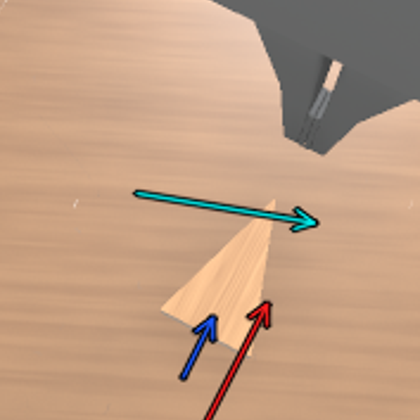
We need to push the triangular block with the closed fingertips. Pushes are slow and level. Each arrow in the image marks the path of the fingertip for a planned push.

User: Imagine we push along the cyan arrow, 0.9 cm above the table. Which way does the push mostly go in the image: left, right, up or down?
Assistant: right

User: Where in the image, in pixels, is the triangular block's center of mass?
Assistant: (228, 289)

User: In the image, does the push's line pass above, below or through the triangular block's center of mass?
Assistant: Above it

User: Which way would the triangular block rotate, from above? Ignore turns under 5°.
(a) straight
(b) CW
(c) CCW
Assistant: b
